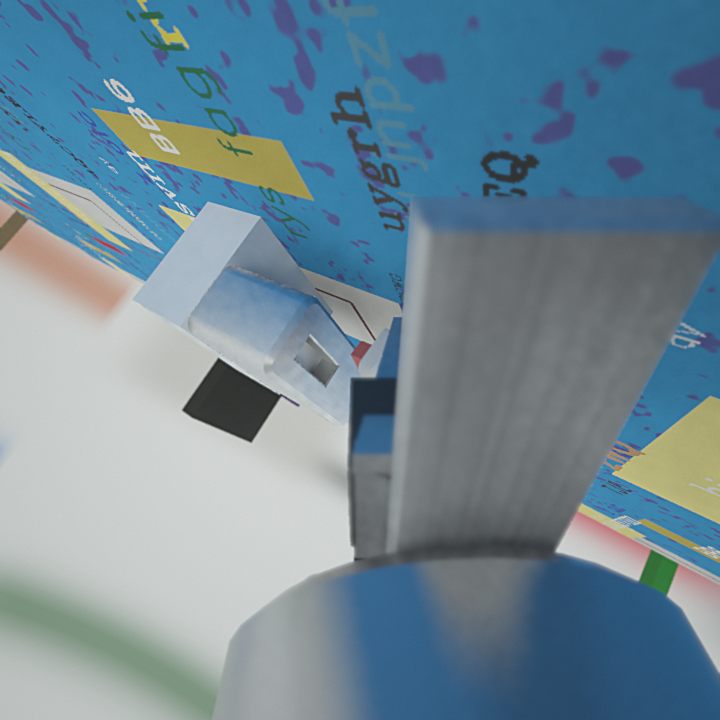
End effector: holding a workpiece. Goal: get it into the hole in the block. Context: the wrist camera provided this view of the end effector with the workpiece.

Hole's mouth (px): (318, 362)
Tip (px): (363, 364)
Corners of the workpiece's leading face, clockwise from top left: (360, 341), (375, 373), (366, 385), (350, 354)
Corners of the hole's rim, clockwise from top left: (310, 336), (338, 366), (326, 386), (295, 358)
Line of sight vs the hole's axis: 56°
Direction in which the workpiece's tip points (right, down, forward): [-0.79, -0.36, 0.49]
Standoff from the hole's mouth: 13 mm
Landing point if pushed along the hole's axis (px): (328, 347)
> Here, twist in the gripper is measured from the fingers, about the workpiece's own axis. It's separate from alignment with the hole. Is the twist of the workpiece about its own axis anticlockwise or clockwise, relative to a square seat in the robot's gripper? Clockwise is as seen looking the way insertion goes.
Anticlockwise
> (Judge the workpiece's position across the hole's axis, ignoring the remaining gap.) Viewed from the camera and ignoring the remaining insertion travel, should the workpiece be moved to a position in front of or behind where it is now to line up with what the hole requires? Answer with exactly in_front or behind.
in_front
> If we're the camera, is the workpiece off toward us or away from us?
away from us
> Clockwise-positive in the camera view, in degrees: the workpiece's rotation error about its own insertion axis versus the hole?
8°
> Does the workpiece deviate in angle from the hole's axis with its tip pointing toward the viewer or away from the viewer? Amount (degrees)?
0°
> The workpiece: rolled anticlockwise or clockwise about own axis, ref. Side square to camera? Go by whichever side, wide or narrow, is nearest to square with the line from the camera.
Clockwise
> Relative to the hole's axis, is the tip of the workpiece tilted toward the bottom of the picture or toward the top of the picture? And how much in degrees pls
0°
